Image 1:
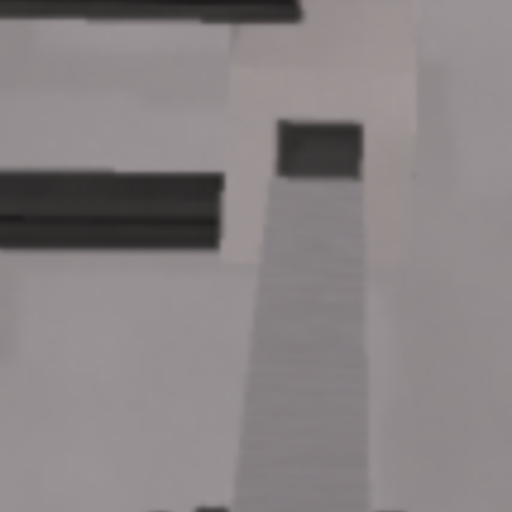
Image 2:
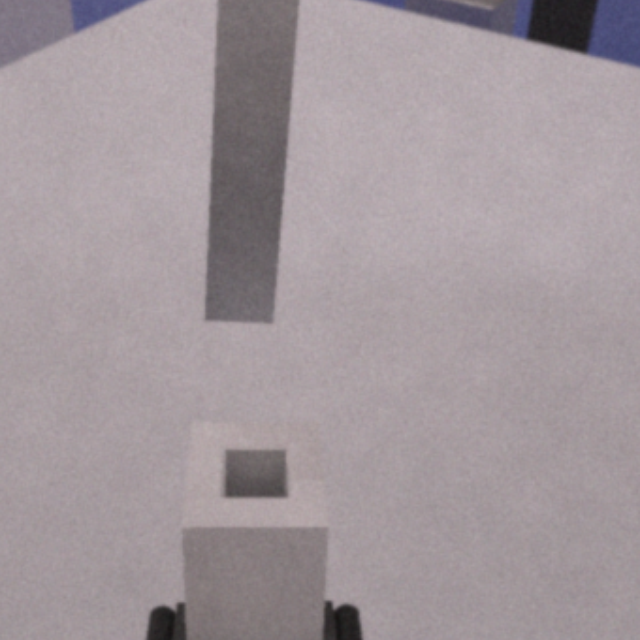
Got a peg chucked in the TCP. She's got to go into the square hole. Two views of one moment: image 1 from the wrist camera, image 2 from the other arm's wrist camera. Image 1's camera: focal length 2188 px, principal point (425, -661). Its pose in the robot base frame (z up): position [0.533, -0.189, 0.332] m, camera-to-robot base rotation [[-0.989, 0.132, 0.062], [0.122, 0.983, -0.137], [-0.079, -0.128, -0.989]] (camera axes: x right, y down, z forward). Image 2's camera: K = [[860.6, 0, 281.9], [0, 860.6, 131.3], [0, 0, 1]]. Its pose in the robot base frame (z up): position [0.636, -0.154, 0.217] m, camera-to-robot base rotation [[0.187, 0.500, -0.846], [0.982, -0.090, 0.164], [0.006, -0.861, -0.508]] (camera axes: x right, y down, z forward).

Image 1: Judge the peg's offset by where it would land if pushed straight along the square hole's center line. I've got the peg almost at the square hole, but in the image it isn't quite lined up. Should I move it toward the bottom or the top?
bottom
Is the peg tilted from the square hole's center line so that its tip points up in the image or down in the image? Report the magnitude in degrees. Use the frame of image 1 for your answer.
up, 3.0°
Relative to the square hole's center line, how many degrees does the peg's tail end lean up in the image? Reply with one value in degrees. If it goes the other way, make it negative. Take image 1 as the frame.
-3.0
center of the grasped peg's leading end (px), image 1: (314, 227)
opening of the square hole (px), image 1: (319, 167)
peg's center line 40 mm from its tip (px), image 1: (303, 453)
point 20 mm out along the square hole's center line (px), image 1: (315, 232)
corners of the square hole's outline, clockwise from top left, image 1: (278, 121), (364, 124), (360, 213), (273, 210)
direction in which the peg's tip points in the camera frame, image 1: [-0.03, 0.06, 1.00]
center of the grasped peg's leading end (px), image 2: (239, 302)
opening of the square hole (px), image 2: (255, 470)
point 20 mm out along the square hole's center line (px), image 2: (256, 341)
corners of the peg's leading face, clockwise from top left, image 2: (208, 281), (272, 284), (273, 323), (204, 320)
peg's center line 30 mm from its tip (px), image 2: (254, 51)
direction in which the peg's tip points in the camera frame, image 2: [-0.07, 0.91, 0.40]
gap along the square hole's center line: 25.6 mm
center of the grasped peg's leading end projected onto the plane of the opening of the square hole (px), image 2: (240, 471)
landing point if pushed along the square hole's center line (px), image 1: (319, 145)
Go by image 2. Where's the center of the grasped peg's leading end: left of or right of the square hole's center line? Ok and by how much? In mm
left, 1.9 mm
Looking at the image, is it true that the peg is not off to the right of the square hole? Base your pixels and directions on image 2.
Yes
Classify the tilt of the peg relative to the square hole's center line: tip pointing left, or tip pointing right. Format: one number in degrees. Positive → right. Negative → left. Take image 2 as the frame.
-3.0
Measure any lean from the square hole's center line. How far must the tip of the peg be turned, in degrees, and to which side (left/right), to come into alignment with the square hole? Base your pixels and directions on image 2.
3.0 degrees, right
